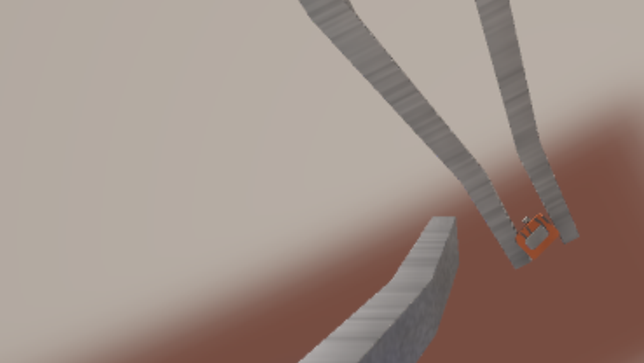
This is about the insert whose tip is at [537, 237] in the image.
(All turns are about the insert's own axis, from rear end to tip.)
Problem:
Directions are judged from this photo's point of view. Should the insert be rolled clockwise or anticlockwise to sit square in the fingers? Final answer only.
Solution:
clockwise
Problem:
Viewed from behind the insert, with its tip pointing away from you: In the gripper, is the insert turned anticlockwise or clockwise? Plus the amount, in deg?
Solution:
17.5 deg clockwise
